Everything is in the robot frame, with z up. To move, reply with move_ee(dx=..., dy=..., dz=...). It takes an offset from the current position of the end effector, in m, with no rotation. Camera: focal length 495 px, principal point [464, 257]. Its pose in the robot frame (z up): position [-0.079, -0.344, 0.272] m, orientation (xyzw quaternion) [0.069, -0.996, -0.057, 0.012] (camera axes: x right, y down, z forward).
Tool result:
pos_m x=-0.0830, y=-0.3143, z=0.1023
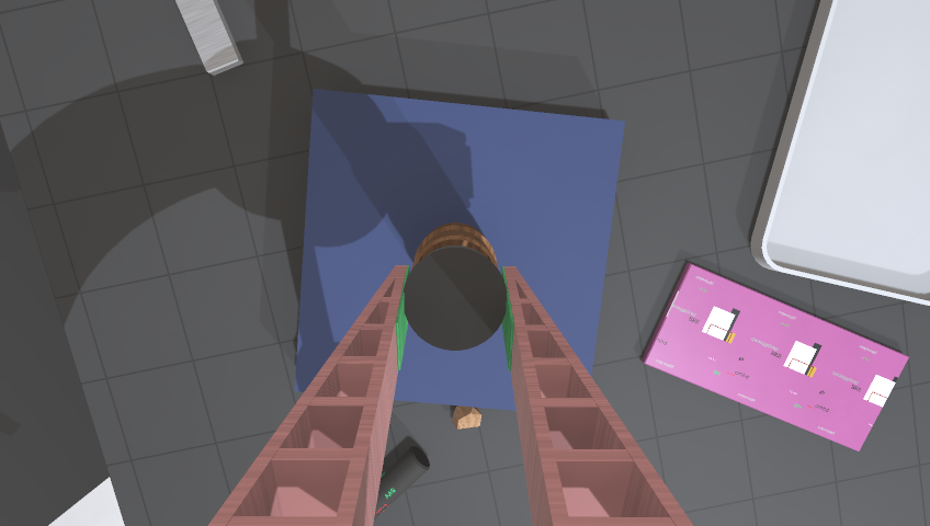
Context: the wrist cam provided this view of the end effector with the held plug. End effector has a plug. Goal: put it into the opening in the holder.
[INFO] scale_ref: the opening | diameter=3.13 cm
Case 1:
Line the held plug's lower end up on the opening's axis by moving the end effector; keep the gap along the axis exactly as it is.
move_ee(dx=0.0002, dy=-0.0002, dz=0.0000)
